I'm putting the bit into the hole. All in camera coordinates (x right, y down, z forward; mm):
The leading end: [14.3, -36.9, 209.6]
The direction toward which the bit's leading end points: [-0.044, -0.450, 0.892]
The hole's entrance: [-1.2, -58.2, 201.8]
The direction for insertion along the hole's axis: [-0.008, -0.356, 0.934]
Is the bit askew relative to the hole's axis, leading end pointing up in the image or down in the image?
up
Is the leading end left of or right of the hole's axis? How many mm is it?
right, 15.5 mm
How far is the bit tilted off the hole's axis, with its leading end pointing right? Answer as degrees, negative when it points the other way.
-2
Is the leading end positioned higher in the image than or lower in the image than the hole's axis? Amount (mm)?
lower, 22.6 mm
